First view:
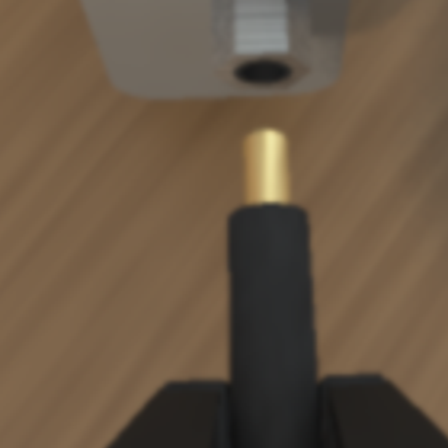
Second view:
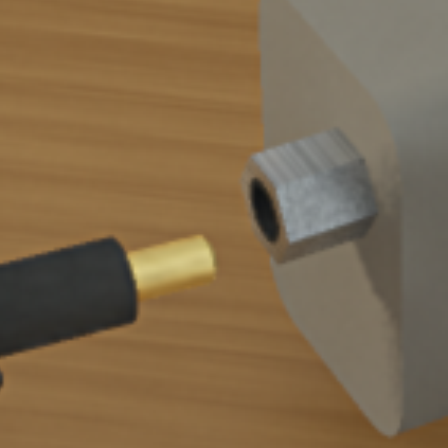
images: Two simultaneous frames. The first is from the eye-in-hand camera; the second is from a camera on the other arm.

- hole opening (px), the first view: [262, 72]
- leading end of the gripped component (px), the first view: [265, 135]
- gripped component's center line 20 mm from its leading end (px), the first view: [270, 291]
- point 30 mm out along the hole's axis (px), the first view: [270, 316]
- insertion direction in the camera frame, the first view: [-0.03, -0.88, 0.48]
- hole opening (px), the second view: [264, 210]
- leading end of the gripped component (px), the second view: [210, 257]
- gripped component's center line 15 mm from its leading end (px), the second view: [87, 288]
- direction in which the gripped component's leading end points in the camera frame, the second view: [0.89, -0.28, 0.36]
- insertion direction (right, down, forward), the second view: [0.89, -0.34, 0.29]
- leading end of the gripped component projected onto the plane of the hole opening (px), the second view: [265, 239]
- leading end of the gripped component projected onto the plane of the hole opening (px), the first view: [263, 85]
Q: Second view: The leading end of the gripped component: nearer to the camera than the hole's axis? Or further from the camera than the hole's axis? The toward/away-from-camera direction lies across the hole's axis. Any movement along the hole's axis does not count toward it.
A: further
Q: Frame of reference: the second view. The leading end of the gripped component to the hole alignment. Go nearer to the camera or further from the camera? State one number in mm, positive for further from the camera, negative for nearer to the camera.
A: -2.5
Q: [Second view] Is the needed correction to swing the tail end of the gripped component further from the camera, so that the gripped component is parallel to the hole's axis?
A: yes
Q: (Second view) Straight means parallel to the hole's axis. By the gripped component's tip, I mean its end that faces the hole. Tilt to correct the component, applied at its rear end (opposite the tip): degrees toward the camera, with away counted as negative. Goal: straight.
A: -3°
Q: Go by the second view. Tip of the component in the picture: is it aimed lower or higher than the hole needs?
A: lower
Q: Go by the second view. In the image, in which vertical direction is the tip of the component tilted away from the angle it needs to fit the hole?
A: Down
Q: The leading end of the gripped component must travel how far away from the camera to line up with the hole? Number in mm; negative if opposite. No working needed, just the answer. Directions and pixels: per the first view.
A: -4.0
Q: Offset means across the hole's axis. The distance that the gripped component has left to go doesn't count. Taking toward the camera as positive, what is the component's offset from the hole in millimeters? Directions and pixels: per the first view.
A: -4.0 mm
